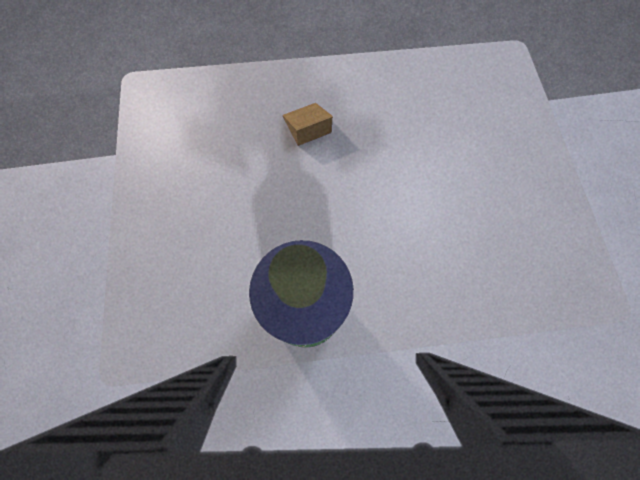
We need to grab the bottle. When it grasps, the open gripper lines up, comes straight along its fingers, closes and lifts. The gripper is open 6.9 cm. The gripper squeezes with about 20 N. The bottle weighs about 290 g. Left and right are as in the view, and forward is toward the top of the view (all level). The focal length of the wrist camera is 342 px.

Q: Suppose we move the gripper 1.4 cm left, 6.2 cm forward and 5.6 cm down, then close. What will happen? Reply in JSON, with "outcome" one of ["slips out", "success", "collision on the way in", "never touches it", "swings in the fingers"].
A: {"outcome": "success"}

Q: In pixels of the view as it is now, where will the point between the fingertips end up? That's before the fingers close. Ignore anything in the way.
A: (298, 248)

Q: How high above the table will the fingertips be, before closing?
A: 12.5 cm

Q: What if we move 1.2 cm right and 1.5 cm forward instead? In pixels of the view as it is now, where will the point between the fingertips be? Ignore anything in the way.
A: (355, 319)

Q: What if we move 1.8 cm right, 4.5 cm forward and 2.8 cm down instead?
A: (359, 263)
